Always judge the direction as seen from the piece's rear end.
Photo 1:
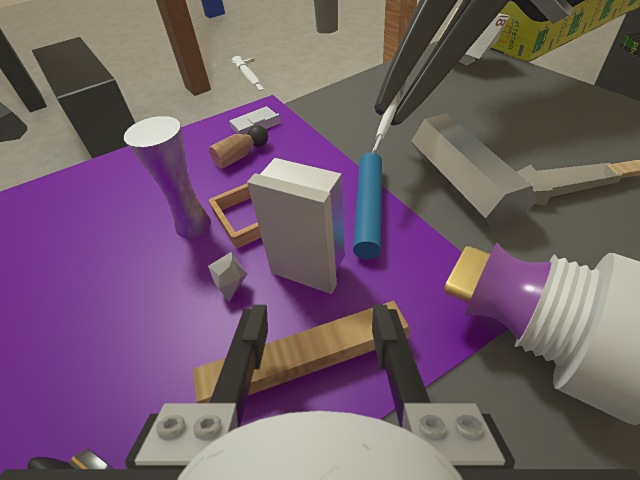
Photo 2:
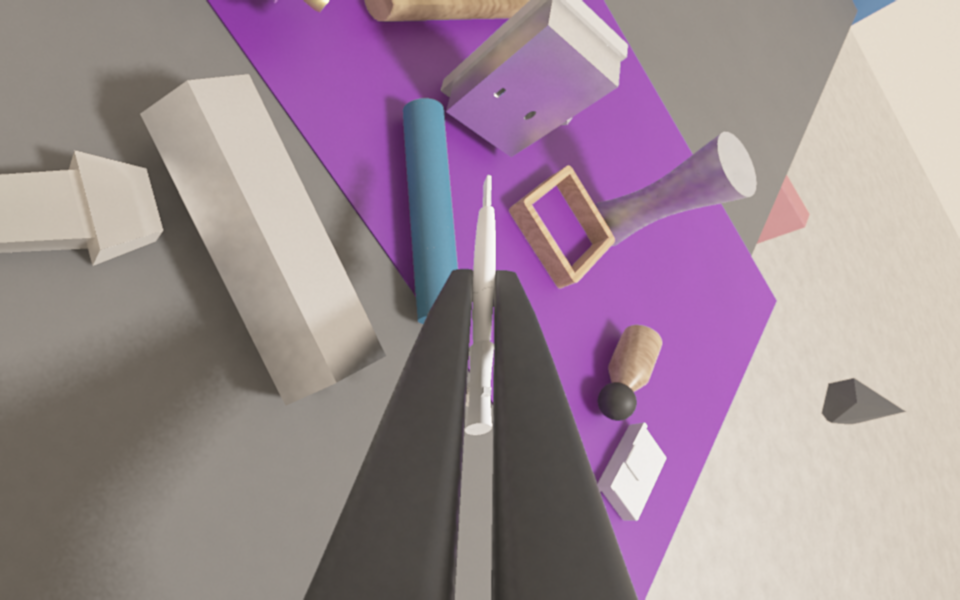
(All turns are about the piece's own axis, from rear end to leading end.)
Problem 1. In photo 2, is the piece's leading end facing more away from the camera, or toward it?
away

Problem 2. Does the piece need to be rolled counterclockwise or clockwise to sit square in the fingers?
counterclockwise
